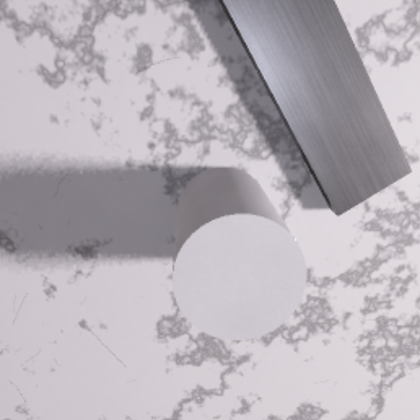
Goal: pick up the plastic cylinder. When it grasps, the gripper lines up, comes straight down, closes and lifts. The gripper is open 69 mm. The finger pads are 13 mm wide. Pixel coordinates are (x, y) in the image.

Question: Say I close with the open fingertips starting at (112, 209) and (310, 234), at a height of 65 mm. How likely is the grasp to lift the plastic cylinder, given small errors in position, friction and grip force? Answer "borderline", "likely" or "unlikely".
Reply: borderline
